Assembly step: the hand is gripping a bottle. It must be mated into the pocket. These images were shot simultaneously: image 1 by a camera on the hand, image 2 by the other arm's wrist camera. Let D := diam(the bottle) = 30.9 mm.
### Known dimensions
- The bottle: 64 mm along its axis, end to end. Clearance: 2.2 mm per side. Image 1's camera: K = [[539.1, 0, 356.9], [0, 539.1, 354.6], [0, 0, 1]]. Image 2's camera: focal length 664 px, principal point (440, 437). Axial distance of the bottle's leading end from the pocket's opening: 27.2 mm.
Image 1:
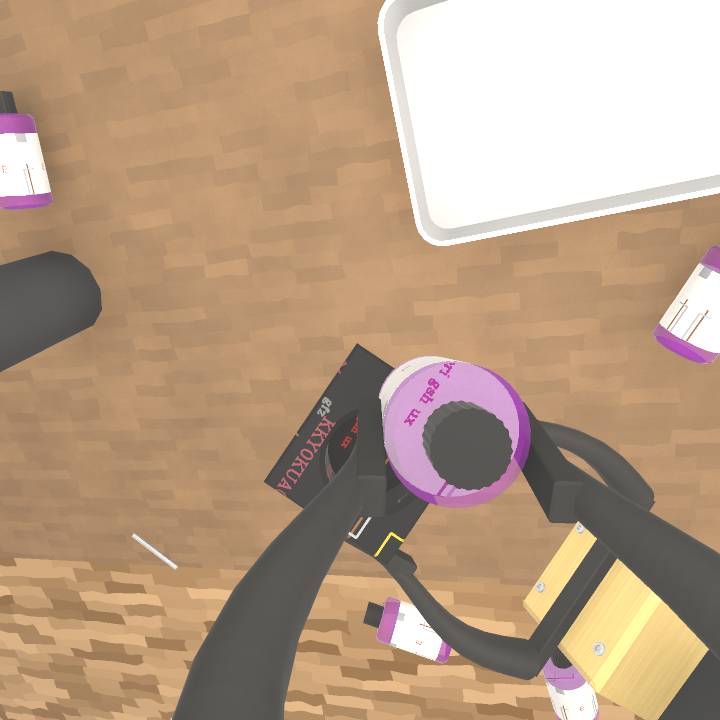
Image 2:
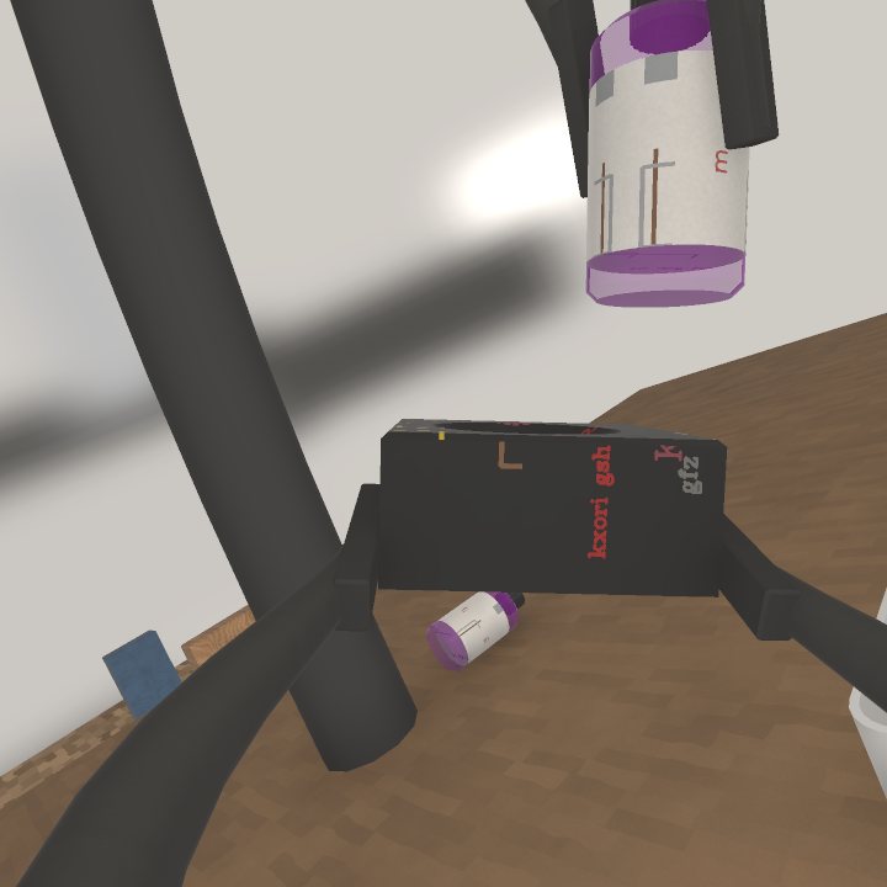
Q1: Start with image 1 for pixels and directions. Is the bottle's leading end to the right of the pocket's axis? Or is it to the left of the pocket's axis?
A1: Right
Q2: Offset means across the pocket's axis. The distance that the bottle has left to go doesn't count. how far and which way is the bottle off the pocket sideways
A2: 15.3 mm right
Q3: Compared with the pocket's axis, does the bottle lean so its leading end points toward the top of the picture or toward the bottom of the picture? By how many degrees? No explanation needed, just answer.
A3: Up, 1°
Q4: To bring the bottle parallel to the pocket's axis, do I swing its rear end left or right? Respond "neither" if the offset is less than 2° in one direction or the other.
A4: neither
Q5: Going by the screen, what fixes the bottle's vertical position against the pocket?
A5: Bring it lower
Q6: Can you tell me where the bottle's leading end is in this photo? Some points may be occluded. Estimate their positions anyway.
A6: (428, 406)
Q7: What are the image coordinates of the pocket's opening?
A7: (374, 461)
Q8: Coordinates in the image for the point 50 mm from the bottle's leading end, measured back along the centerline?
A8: (457, 435)
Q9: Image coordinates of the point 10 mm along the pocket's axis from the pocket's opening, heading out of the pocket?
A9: (375, 467)
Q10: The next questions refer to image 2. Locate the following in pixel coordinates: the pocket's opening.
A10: (525, 427)
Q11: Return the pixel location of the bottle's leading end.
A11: (662, 299)
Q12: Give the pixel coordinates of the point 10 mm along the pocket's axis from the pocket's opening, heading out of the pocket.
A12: (527, 379)
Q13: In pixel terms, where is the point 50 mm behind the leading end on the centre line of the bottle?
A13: (668, 48)
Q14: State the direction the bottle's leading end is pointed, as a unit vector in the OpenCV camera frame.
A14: [0.00, 1.00, 0.07]
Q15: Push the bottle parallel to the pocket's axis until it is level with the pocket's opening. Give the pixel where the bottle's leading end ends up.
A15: (655, 431)
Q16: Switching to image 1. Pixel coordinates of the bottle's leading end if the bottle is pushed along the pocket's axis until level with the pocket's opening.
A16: (417, 398)
